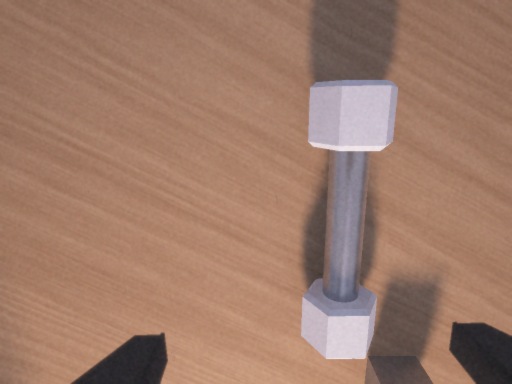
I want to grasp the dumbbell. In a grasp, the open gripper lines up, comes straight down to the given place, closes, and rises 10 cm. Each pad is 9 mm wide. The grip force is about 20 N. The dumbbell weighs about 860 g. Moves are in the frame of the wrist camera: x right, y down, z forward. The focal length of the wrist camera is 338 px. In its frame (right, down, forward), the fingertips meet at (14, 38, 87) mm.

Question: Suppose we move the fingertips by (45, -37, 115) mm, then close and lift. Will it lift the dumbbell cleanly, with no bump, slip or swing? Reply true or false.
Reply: false
